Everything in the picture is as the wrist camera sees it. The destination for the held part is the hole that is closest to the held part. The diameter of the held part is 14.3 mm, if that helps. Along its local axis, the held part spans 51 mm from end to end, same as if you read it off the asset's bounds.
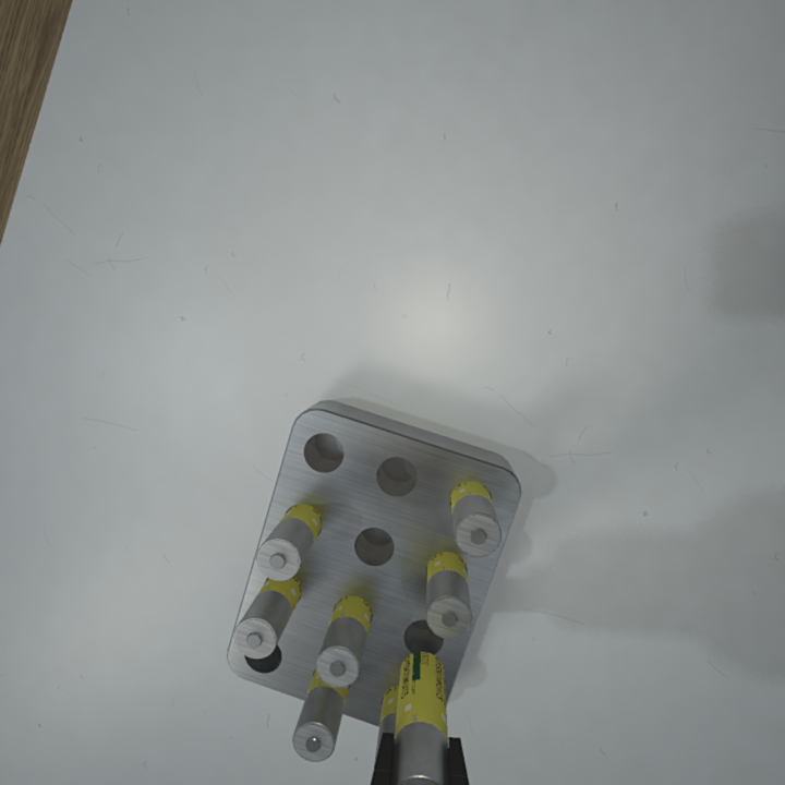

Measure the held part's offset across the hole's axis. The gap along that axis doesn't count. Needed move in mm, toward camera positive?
-6 mm
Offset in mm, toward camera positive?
6 mm
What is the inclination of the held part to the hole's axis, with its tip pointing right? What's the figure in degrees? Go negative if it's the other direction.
0
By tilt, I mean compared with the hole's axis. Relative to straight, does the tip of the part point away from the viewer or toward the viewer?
away
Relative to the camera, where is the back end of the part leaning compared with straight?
Toward the camera
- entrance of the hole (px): (423, 638)
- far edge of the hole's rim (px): (423, 657)
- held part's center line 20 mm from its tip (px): (421, 715)
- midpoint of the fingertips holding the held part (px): (420, 752)
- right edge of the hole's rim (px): (443, 640)
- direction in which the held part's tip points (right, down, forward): [0.08, -0.08, 0.99]
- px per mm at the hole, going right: 2.7
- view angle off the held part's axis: 33°
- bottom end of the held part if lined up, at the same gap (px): (422, 688)
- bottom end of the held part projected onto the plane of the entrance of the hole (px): (424, 623)
